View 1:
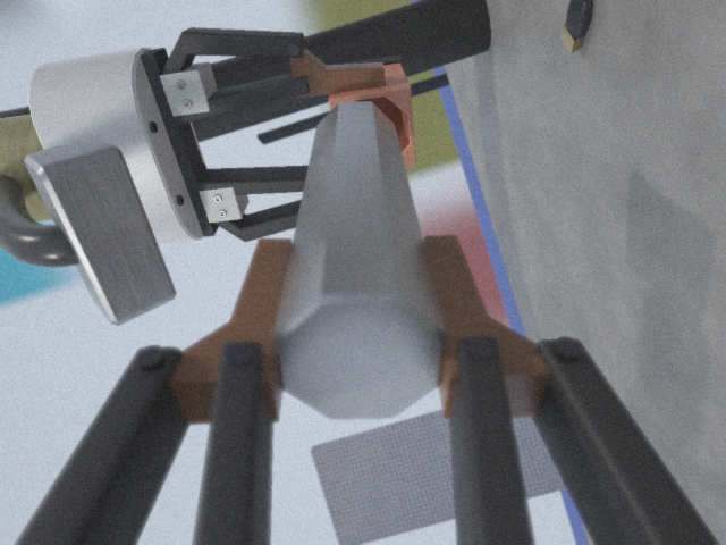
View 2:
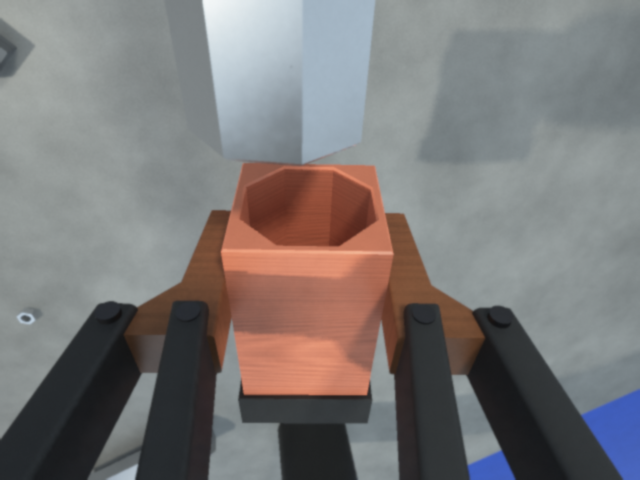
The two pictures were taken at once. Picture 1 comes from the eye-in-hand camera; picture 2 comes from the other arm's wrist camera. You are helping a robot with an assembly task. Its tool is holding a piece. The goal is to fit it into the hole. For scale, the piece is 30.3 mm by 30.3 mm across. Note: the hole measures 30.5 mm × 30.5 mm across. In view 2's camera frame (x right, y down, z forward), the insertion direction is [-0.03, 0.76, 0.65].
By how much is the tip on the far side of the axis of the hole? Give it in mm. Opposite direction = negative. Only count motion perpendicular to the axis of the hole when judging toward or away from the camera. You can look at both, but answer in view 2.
-7.3
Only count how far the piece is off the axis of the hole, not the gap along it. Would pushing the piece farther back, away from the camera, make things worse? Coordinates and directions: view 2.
No
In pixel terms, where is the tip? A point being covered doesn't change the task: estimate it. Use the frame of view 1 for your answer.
(356, 140)
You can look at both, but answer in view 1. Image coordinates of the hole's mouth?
(374, 134)
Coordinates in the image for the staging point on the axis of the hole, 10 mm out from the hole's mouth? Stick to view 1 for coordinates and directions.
(375, 141)
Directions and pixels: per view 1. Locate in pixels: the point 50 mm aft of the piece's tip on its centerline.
(357, 191)
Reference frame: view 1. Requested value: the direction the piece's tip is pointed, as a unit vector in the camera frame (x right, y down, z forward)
[-0.02, -0.55, 0.83]
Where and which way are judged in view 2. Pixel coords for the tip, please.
(279, 124)
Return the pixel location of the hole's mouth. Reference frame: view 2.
(308, 201)
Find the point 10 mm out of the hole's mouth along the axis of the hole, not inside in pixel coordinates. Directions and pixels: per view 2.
(309, 163)
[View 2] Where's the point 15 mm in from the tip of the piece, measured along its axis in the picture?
(277, 38)
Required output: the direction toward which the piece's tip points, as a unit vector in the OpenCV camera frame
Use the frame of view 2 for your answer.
[-0.03, 0.76, 0.65]
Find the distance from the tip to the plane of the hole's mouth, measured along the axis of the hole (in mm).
22.5 mm
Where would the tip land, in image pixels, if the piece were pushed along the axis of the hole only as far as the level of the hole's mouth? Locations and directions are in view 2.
(283, 221)
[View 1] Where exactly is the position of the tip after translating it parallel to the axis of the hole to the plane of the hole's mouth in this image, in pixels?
(355, 124)
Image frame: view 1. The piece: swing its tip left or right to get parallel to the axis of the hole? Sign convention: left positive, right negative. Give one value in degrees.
0
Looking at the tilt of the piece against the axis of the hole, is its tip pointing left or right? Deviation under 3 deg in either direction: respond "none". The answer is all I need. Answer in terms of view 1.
none
